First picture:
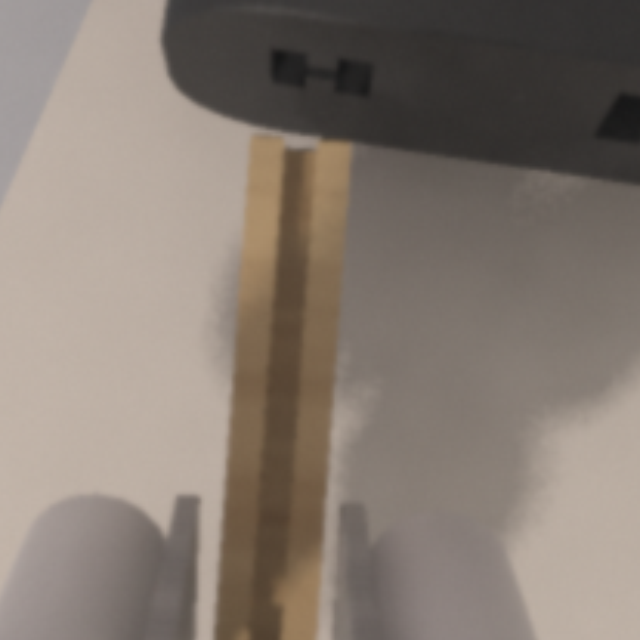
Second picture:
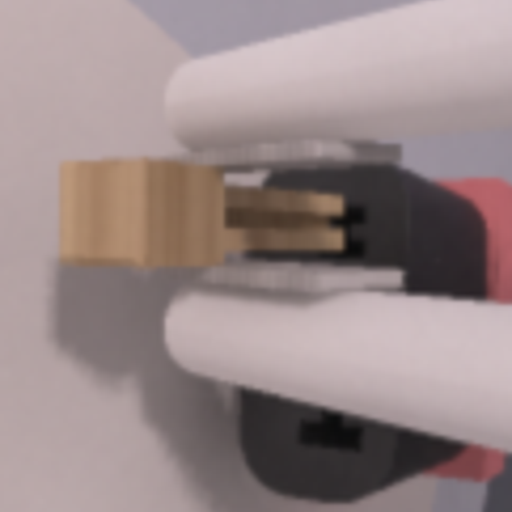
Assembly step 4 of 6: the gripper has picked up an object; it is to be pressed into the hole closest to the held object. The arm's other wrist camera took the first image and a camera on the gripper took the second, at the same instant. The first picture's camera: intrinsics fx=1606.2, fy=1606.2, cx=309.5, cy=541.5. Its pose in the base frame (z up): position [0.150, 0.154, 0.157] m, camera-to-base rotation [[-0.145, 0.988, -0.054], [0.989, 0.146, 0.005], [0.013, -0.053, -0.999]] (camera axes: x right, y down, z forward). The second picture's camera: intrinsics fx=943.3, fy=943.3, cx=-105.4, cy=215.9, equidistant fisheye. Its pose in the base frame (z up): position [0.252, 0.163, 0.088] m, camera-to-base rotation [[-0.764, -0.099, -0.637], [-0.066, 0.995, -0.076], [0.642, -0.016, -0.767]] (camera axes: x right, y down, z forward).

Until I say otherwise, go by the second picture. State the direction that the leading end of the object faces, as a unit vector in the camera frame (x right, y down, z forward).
[0.75, 0.02, 0.66]

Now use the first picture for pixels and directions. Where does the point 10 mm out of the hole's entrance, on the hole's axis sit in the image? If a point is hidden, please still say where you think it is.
(303, 190)

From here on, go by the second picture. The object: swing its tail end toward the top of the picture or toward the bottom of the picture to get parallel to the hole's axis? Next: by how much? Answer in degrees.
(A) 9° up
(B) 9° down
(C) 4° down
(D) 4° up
D

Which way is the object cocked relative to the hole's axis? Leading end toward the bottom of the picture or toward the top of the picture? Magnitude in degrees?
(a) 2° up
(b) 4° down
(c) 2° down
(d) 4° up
d

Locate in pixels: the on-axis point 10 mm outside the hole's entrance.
(318, 226)

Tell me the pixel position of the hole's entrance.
(342, 231)

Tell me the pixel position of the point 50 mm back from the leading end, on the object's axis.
(155, 215)

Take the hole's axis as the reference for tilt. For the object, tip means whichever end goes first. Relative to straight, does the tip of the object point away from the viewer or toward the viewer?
away

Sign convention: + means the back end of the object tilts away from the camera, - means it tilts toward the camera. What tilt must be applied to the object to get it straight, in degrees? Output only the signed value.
+2

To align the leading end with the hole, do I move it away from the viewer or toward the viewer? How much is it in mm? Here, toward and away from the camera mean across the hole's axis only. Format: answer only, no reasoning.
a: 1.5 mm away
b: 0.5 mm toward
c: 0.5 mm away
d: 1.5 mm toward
d

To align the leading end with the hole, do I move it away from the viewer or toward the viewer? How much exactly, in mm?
toward, 1.5 mm

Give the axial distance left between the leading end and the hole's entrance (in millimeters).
6.5 mm

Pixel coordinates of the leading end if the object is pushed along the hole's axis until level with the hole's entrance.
(335, 226)

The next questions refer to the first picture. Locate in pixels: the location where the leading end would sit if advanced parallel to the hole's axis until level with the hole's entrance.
(311, 77)

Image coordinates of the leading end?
(300, 152)

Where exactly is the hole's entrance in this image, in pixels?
(321, 73)

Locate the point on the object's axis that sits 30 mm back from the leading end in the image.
(274, 505)

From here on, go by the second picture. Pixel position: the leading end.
(320, 223)

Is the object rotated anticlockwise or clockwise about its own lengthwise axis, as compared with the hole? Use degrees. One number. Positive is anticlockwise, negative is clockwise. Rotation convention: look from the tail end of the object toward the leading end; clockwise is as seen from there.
-1

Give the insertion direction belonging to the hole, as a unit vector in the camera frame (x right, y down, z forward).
[0.76, 0.10, 0.64]

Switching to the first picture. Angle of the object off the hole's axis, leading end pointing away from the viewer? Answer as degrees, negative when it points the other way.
2
